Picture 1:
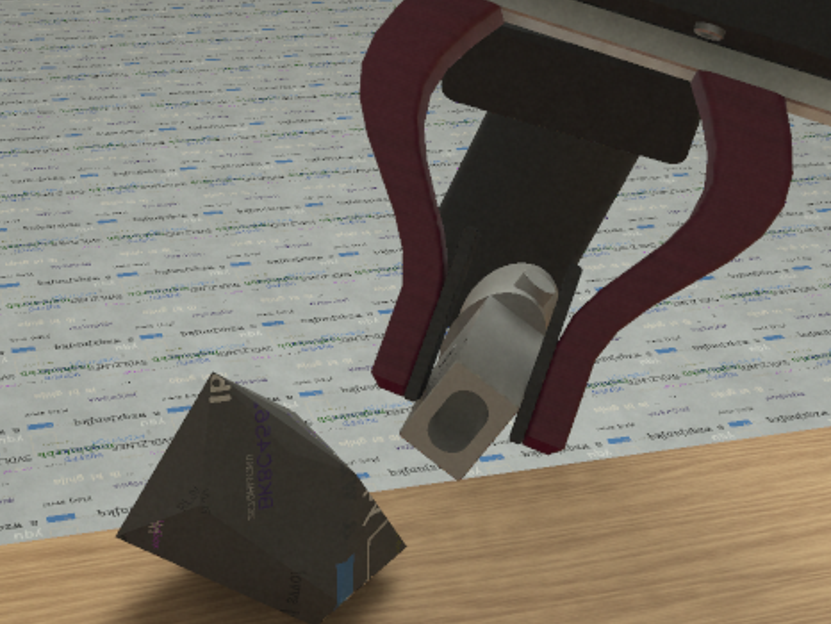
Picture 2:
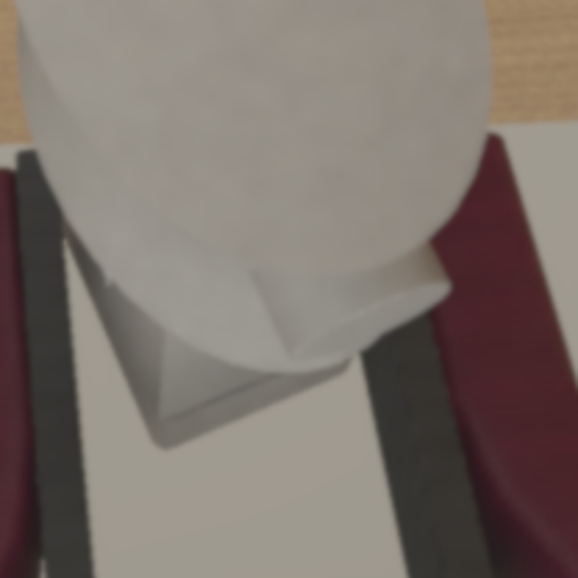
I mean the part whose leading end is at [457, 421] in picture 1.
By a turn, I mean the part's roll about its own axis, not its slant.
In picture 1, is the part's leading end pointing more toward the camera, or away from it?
Toward
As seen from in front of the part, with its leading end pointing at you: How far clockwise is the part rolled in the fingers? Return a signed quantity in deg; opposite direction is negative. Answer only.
+18
